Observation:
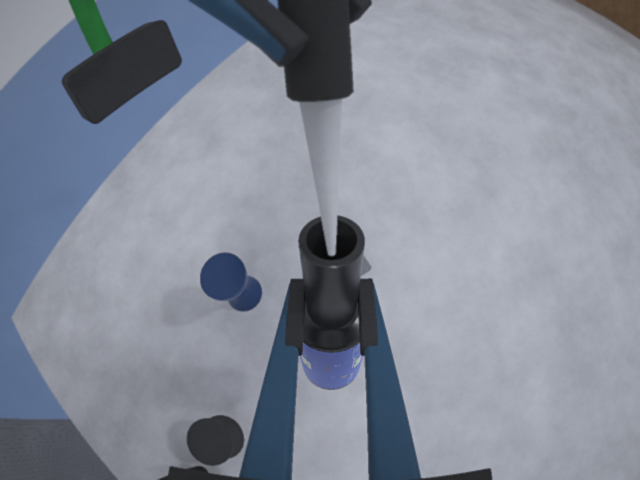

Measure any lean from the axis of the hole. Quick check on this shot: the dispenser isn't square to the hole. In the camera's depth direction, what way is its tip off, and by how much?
Toward the camera, 21°

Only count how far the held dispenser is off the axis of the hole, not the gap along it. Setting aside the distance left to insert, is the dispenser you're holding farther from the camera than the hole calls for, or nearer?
Nearer

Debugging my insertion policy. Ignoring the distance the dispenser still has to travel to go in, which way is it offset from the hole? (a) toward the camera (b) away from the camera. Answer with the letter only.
a

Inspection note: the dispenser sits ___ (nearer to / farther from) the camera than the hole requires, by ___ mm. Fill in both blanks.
Nearer to, 5.8 mm

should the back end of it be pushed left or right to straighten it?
right

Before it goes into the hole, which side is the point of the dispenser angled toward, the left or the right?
It's angled toward the right.

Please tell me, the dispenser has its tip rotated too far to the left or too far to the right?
Too far to the right.
